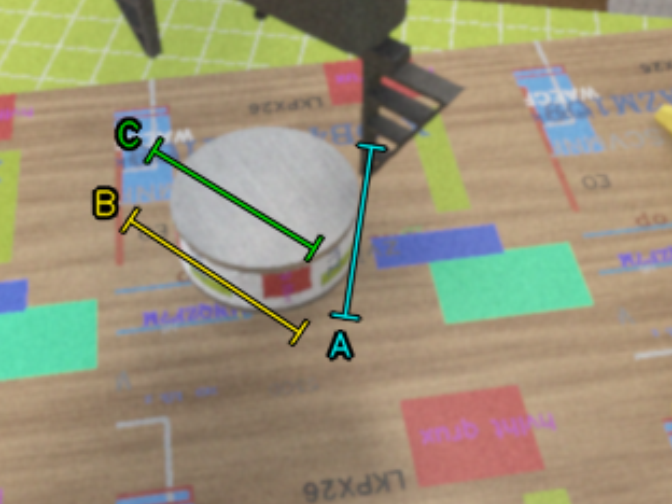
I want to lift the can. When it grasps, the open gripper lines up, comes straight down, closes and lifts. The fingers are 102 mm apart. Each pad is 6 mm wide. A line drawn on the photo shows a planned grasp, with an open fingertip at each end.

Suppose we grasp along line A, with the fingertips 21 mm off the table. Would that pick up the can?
No
